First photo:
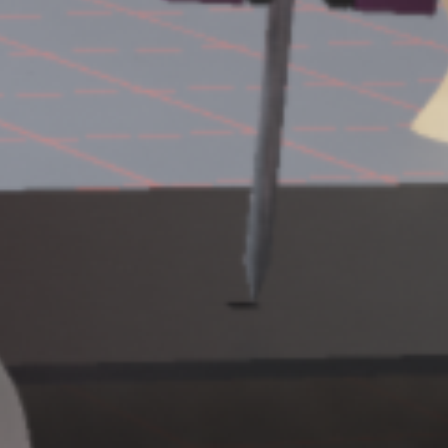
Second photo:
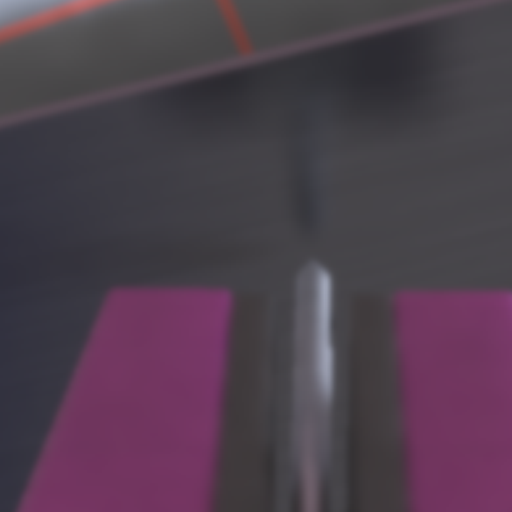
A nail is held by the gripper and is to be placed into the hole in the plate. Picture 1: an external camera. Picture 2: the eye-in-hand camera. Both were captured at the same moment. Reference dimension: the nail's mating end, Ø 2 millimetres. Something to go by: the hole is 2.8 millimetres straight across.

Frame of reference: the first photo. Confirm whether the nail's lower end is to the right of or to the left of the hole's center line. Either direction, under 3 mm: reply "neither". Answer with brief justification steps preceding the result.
Tip at (254, 299), hole at (243, 305)
Gap along the axis ≈ 1.7 mm
Pushed straight in, it lands at (253, 319)
Its miss has a component of 10.6 px to the right
Scale that way ≈ 12.44 px/mm
Offset = 10.6 / 12.44 = 0.9 mm
Final answer: neither

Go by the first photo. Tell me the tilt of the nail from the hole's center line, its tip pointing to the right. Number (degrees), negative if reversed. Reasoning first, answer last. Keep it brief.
Tip at (254, 299)
20 mm back along its center line: (276, 59)
If it were straight, that would be at (268, 54)
The difference has a component of 8.0 px to the right
At about 12.64 px/mm, that's 8.0 / 12.64 = 0.6 mm
Its back end leans asin(0.6 / 20) = 2° that way, so its tip points to the left
Final answer: -2

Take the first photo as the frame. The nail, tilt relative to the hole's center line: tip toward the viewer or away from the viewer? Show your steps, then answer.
Tip at (254, 299)
20 mm back along its center line: (276, 59)
If it were straight, that would be at (268, 54)
The difference has a component of 3.3 px toward the viewer
At about 1.97 px/mm, that's 3.3 / 1.97 = 1.7 mm
Its back end leans asin(1.7 / 20) = 5° that way, so its tip points away from the viewer
Final answer: away

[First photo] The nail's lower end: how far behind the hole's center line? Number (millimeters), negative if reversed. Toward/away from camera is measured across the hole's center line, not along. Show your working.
The first photo: tip at (254, 299), hole at (243, 305)
The second photo: tip at (312, 262), hole at (313, 323)
Let g be the gap along the axis, d the offset away from the first photo's camera, and s the offset to the right in the first photo
s ≈ 0.9 mm
In the first photo it looks 0.5 mm out along the axis: 0.98 g + 0.2 d = 0.5
In the second photo it looks -4.0 mm out along the axis: 0.5 g + 0.85 d - 0.15 s = -4.0
Solving: g = 1.6 mm, d = -5.5 mm
Final answer: -5.5
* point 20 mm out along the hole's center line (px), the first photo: (257, 63)
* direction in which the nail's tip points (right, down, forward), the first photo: [-0.06, 0.97, 0.24]
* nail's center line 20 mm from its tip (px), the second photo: (311, 402)
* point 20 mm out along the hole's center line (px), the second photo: (318, 492)
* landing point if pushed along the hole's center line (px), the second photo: (312, 249)
